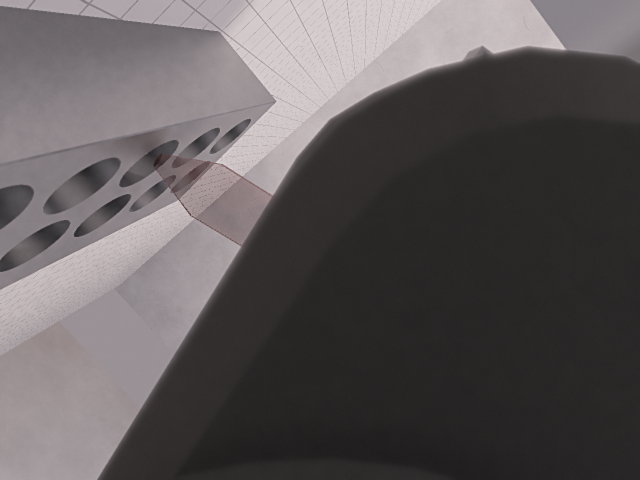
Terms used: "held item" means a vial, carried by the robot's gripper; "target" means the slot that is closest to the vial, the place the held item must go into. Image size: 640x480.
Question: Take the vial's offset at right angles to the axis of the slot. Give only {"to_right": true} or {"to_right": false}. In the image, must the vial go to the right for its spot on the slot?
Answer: {"to_right": false}
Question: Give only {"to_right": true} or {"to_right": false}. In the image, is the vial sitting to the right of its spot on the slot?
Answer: {"to_right": true}
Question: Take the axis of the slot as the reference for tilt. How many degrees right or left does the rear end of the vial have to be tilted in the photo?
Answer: 18° left.
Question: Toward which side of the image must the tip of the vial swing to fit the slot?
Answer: Right
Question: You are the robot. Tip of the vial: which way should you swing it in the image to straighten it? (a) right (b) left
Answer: a
